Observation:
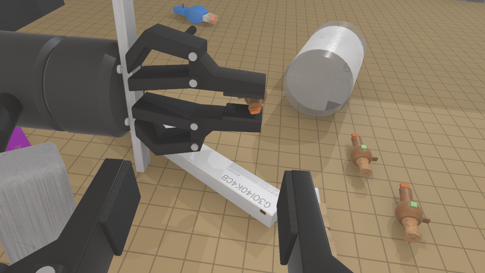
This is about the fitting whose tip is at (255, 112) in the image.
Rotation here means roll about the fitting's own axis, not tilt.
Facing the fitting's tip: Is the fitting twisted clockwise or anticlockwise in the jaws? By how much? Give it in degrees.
14° anticlockwise
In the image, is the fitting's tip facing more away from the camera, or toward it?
toward
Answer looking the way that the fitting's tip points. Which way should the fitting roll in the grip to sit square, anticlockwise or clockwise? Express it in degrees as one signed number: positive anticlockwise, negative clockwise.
14
